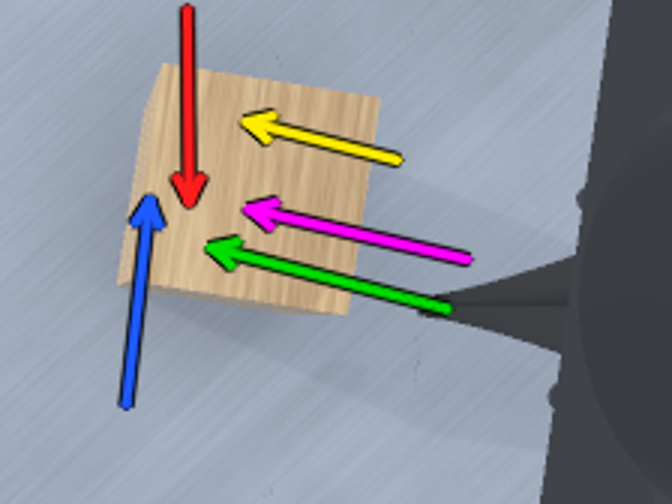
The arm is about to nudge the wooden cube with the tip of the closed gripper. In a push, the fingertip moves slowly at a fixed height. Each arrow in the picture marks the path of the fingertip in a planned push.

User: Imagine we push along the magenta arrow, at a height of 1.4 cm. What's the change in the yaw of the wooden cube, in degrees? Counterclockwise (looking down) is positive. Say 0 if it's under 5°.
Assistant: 0

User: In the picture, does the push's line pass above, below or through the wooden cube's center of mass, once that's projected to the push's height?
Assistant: Through it

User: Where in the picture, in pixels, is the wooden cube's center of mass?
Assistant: (234, 202)

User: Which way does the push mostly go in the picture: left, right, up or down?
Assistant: left

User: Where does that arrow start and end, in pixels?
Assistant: From (467, 259) to (249, 209)
